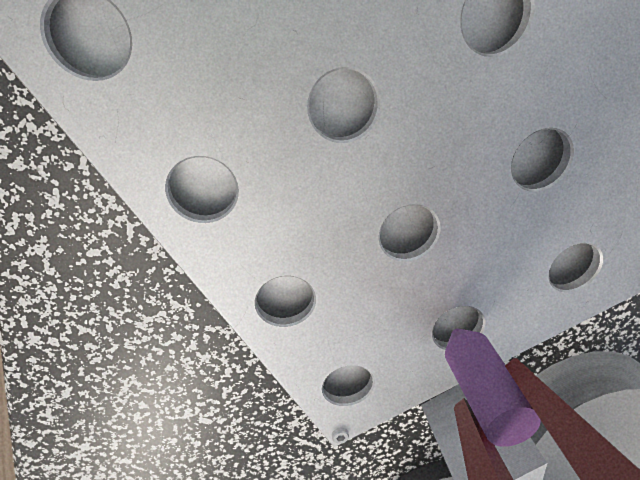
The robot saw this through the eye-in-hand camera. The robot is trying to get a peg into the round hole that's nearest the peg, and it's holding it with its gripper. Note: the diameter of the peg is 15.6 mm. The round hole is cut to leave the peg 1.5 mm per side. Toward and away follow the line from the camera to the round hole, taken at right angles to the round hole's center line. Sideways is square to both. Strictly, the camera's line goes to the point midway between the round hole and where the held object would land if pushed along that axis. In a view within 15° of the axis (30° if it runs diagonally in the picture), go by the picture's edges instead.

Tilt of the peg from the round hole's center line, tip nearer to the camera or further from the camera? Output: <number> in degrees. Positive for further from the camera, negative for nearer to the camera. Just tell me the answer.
0
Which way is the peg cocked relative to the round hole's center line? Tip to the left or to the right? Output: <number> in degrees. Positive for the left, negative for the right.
-1
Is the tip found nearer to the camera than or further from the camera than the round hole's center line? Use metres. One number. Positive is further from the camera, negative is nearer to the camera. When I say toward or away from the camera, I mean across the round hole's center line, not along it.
+0.001
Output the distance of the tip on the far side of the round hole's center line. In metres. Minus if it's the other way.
+0.001
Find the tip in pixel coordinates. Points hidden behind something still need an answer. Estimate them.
[456, 332]
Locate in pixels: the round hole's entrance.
[458, 328]
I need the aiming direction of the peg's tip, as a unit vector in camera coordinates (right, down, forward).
[-0.13, -0.47, 0.87]
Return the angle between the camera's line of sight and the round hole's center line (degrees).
45°
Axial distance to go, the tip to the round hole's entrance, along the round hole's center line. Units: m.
0.000 m
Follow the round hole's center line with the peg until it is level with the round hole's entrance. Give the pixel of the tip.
[456, 331]
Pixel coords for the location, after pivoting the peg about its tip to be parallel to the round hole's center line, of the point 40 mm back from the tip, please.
[514, 421]
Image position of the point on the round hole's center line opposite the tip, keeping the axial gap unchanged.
[458, 329]
